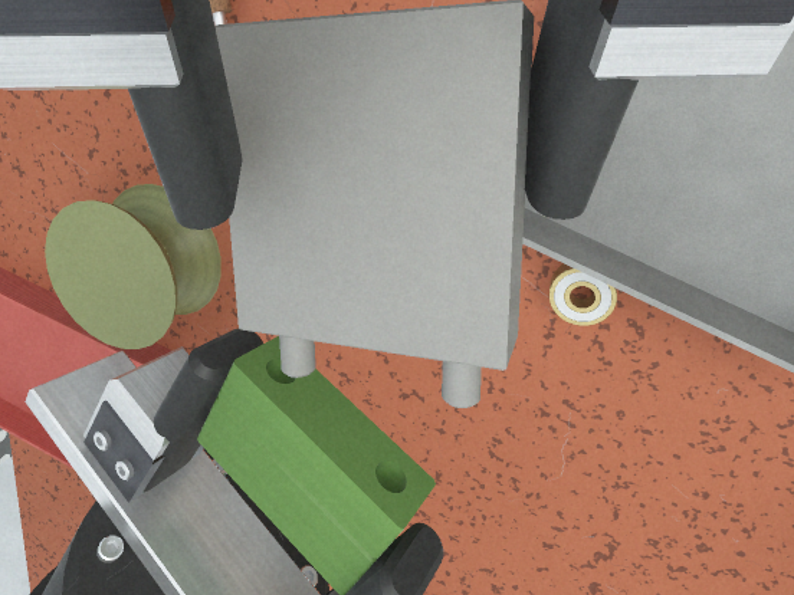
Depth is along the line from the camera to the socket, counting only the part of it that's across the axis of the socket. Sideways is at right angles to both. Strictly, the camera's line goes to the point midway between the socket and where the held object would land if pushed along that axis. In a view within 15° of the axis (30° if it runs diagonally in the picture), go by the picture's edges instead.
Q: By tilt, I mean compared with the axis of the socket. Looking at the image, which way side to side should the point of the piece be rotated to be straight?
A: Left
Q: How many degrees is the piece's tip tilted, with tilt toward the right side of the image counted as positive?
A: 31°
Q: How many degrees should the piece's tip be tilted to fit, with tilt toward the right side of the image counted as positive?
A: -31°
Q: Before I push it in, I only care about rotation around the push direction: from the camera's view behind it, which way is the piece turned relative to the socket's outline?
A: Counterclockwise
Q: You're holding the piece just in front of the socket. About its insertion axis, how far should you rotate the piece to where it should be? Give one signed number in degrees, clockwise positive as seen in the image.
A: +9°
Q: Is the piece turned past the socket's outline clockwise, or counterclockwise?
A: counterclockwise
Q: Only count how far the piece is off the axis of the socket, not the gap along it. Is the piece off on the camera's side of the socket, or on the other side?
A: the camera's side
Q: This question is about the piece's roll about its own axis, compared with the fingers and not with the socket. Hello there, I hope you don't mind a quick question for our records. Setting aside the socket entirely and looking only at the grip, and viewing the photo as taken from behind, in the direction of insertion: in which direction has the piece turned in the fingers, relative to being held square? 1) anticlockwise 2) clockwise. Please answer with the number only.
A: 2
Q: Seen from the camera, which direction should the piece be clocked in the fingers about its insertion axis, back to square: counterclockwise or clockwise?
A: counterclockwise
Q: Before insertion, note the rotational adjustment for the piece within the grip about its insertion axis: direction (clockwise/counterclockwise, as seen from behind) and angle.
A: Counterclockwise, 24°
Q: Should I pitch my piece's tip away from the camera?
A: Yes.
